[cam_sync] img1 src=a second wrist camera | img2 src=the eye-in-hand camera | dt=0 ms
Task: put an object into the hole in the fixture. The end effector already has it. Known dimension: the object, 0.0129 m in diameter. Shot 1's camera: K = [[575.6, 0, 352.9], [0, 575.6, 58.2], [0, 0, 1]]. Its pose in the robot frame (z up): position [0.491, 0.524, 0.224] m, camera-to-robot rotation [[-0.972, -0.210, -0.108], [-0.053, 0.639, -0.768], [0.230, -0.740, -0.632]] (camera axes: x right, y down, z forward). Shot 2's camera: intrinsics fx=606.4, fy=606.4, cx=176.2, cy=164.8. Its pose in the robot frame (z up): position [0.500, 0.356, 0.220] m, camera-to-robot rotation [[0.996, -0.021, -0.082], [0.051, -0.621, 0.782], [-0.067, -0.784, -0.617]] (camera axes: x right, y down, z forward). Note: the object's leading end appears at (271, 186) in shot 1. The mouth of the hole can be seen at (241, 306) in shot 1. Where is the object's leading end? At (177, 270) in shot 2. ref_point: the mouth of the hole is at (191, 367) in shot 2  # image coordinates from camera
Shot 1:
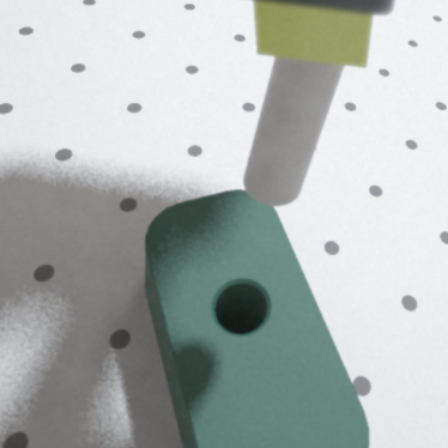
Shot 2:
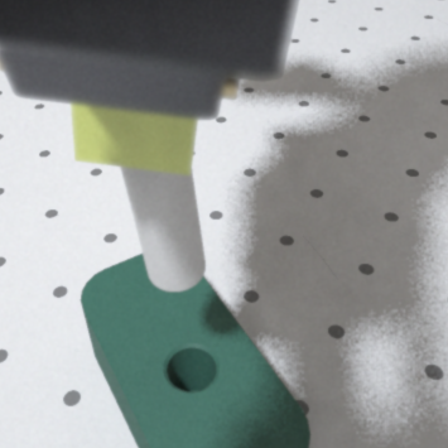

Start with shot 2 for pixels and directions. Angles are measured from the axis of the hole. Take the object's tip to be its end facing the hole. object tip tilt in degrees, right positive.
3.5

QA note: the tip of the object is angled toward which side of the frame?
Right

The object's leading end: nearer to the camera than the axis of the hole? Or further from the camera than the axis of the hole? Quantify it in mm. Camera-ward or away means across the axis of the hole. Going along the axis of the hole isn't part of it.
Nearer, 5 mm

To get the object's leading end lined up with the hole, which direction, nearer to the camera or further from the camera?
Further

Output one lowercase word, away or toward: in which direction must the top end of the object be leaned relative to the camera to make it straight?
away

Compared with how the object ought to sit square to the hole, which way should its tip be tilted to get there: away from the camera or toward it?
Toward it
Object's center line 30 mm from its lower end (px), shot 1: (303, 81)
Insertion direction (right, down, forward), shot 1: [-0.23, 0.74, 0.63]
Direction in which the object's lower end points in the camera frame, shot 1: [-0.28, 0.79, 0.54]
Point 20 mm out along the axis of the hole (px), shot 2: (187, 321)
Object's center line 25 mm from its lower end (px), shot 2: (161, 193)
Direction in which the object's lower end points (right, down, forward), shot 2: [0.12, 0.71, 0.69]
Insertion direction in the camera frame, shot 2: [0.07, 0.78, 0.62]
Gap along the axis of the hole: 45 mm
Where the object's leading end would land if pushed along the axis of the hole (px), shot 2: (188, 384)
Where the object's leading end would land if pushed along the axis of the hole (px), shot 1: (247, 287)

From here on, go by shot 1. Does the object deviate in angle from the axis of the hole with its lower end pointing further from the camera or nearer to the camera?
Nearer
